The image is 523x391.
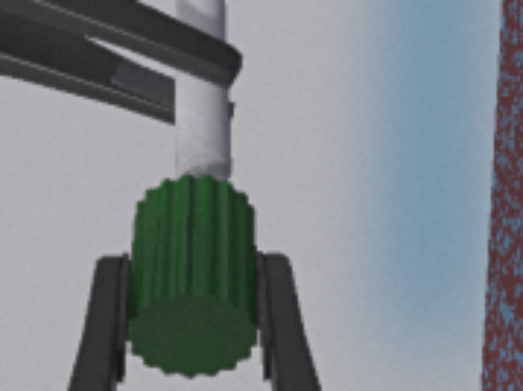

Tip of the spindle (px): [203, 177]
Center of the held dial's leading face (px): [195, 217]
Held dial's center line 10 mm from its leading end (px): [193, 284]
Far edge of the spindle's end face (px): [204, 190]
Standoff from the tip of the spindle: 8.3 mm
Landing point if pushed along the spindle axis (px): [194, 162]
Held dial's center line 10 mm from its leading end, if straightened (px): [195, 289]
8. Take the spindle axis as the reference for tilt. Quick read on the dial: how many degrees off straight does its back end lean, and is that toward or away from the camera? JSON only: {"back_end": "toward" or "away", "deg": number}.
{"back_end": "toward", "deg": 5}
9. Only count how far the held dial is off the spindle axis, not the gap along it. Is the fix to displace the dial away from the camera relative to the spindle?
Yes
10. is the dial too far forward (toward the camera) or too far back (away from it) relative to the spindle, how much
too far forward, 2.9 mm
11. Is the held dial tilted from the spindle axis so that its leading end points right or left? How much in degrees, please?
1° right
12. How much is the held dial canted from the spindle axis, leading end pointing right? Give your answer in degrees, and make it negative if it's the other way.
+1
